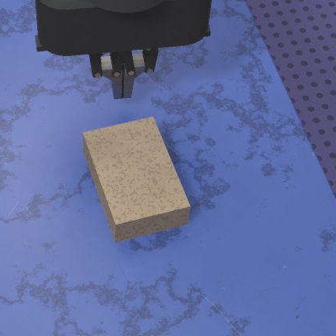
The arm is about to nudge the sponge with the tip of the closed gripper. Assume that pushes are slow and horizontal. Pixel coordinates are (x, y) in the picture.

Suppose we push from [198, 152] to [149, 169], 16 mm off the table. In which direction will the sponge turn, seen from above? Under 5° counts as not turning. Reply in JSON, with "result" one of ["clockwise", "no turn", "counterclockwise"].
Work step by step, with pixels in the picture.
In the picture, it goes mostly left.
The center of mass is at [134, 177].
The push's line passes through the center of mass.
Pushing left, through the center of mass, slides it with almost no turn.
Answer: {"result": "no turn"}
